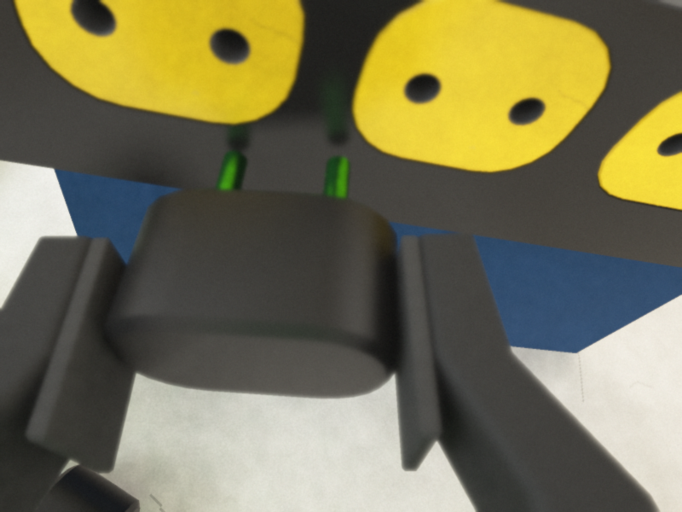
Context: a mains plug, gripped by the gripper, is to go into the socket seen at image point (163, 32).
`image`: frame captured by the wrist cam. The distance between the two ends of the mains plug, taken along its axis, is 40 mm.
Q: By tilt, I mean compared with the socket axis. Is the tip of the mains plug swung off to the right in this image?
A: Yes.

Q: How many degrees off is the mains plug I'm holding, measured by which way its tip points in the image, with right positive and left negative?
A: 4°

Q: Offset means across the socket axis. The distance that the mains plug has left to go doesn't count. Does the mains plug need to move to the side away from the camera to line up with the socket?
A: No

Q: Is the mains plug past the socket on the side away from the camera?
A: Yes

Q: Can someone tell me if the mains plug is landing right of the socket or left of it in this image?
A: It's landing right of it.

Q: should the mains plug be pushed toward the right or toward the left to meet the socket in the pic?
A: toward the left

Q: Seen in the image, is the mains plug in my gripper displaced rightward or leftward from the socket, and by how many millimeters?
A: Rightward, 22.6 mm

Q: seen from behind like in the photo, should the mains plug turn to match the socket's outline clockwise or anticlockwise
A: clockwise
